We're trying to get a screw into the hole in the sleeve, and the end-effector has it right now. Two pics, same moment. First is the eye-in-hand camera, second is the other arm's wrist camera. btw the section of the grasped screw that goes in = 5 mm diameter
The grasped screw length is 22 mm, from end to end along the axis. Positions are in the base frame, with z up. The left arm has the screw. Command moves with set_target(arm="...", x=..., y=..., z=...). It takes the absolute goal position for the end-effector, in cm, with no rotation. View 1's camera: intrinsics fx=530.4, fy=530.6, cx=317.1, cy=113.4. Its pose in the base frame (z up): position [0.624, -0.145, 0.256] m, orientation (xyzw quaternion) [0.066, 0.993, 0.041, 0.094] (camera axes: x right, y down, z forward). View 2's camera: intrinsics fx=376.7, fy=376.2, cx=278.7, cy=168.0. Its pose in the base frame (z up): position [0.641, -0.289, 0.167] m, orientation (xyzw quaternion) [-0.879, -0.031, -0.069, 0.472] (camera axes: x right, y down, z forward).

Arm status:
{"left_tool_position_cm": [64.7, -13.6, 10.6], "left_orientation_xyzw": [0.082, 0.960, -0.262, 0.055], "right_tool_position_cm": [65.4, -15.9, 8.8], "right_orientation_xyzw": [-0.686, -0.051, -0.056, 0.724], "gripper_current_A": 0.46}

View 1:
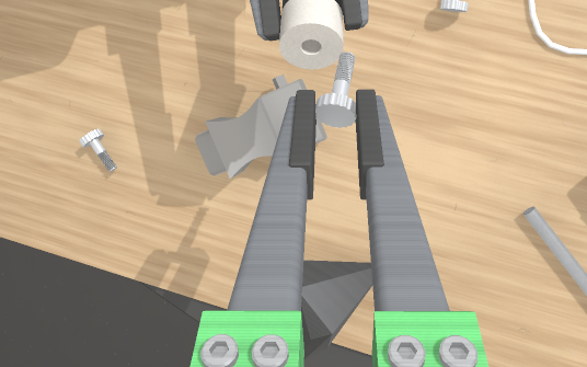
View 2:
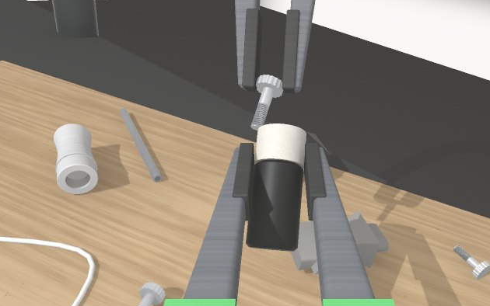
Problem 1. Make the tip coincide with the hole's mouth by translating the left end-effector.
set_target(arm="left", x=65.7, y=-14.0, z=10.8)
